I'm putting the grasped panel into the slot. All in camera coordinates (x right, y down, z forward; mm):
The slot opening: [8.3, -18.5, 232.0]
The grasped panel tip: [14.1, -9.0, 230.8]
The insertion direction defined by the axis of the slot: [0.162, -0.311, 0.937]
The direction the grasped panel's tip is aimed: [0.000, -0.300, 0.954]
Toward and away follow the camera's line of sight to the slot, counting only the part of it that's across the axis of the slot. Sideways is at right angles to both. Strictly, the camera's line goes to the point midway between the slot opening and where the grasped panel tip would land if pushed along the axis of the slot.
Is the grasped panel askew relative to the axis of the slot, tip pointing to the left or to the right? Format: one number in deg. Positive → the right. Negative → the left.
-8.2
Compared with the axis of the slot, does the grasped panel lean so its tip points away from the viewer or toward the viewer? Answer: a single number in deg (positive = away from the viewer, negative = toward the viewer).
+4.5
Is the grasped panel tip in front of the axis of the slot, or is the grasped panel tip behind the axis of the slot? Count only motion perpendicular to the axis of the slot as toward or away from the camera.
behind
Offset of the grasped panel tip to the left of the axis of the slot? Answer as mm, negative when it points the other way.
-9.2
